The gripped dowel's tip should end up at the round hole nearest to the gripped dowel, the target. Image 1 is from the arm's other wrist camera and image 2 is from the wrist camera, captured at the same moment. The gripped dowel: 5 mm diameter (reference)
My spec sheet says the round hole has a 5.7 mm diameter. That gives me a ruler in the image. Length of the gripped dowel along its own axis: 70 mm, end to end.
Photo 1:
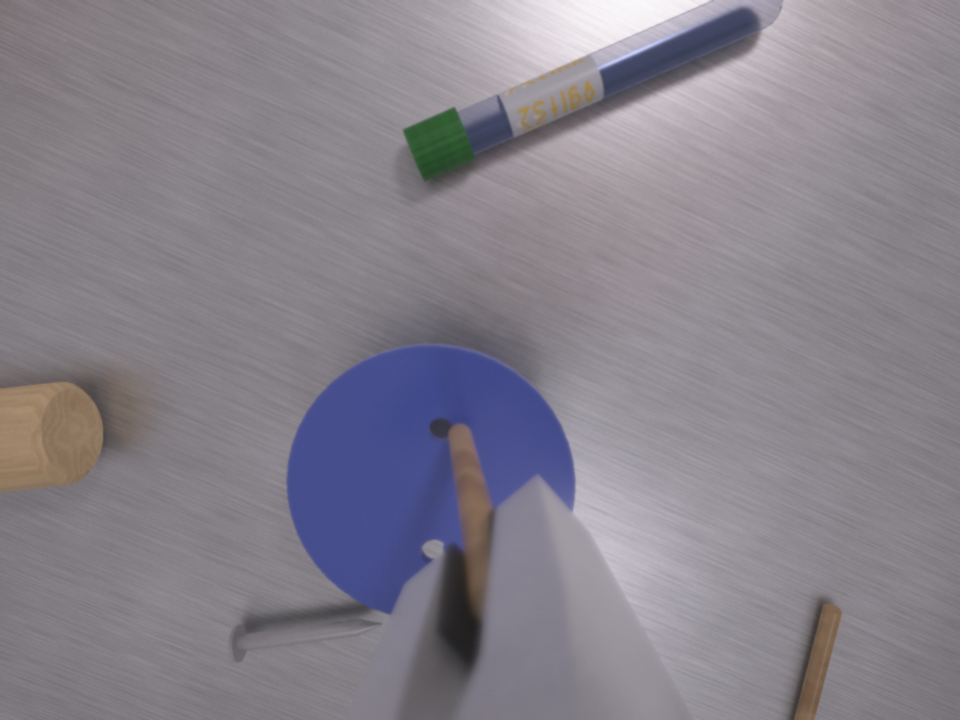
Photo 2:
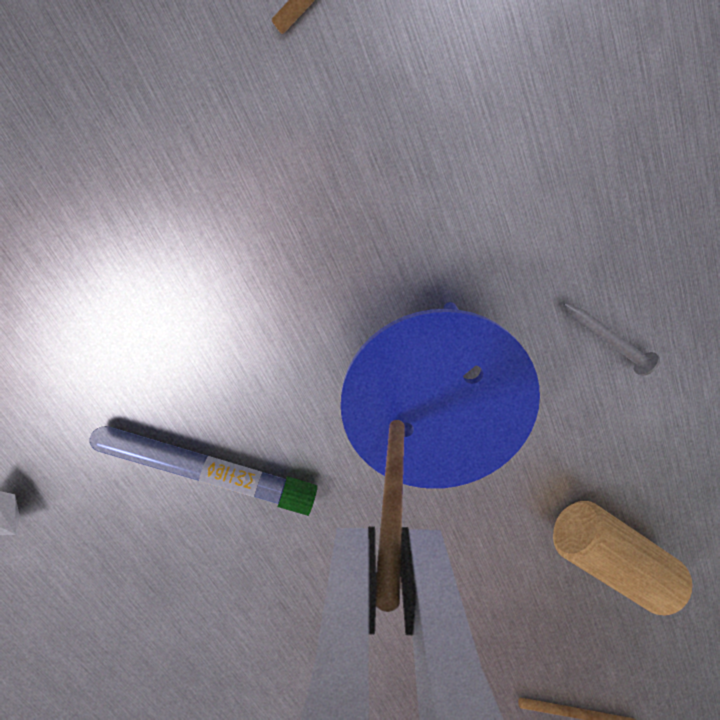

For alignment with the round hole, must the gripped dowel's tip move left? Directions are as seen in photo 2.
no
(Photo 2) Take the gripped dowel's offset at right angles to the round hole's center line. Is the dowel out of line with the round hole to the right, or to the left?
left
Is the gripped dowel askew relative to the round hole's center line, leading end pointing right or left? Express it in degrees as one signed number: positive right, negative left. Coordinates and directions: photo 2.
5
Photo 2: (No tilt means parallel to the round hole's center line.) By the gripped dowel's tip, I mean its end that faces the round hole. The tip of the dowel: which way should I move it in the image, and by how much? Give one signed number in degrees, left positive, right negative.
5°
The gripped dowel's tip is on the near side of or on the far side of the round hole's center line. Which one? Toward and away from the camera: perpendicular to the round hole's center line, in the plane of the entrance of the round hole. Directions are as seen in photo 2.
near side
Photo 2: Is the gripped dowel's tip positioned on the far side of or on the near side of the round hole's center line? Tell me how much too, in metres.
near side, 0.003 m
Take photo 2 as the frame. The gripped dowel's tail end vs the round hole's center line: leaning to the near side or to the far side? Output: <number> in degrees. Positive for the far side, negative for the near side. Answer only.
-3
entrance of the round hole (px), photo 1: (440, 430)
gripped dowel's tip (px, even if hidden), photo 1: (459, 434)
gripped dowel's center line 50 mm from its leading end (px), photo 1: (479, 526)
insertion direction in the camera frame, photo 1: [0.00, -0.16, 0.99]
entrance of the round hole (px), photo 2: (405, 429)
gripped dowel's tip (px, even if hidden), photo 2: (397, 425)
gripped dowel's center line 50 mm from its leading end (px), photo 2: (390, 529)
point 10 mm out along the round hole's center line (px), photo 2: (407, 446)
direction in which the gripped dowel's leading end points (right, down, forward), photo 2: [0.10, -0.34, 0.93]
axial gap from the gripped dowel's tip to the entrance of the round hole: 0.002 m
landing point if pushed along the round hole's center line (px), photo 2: (396, 422)
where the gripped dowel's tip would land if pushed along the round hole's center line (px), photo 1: (460, 431)
